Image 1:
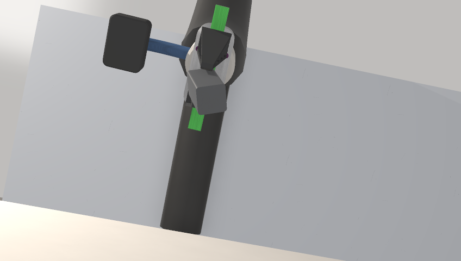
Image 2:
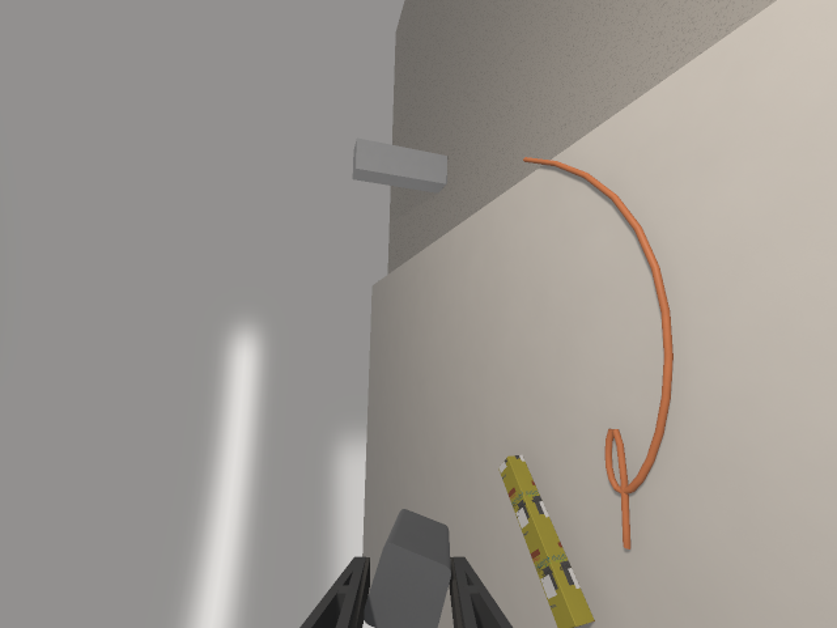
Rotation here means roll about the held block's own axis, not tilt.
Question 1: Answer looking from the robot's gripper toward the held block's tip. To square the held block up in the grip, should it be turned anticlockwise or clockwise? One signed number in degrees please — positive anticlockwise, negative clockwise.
18

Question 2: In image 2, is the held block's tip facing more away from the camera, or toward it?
Away
